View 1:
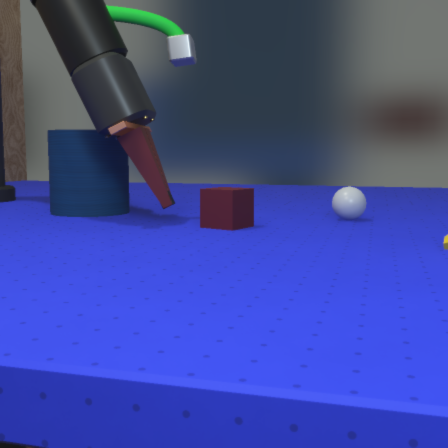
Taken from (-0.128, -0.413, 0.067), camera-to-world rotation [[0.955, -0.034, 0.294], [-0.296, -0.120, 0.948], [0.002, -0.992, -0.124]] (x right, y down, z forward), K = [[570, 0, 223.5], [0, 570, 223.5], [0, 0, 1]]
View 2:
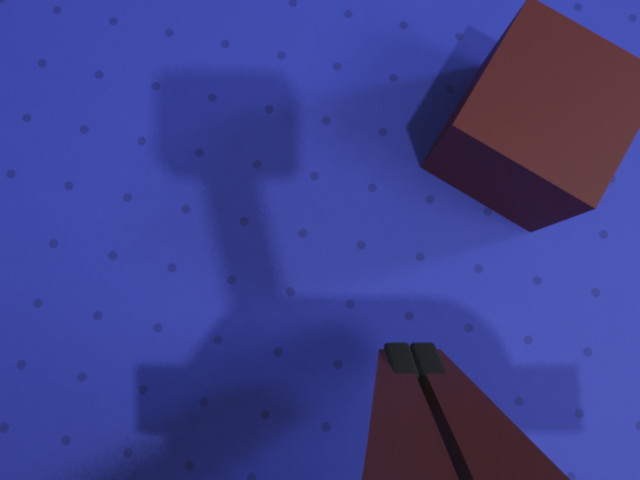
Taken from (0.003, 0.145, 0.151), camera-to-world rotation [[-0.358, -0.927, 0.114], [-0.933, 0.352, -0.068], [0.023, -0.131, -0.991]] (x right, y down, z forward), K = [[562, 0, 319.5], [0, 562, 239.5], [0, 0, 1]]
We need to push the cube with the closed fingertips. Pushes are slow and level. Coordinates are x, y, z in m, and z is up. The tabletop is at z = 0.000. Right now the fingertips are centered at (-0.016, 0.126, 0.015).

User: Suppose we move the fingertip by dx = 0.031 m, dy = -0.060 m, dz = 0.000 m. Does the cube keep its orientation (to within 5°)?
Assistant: No

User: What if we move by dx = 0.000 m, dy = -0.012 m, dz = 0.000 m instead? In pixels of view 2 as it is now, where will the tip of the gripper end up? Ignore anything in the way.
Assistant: (452, 345)
